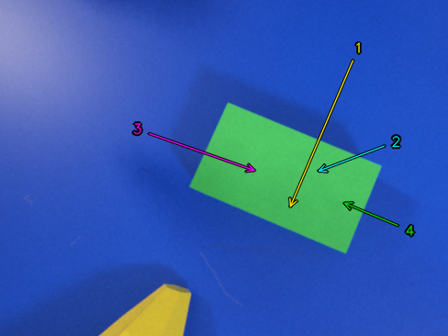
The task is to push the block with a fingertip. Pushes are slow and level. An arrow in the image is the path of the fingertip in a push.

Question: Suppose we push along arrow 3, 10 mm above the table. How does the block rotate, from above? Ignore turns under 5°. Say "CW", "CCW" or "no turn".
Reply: no turn
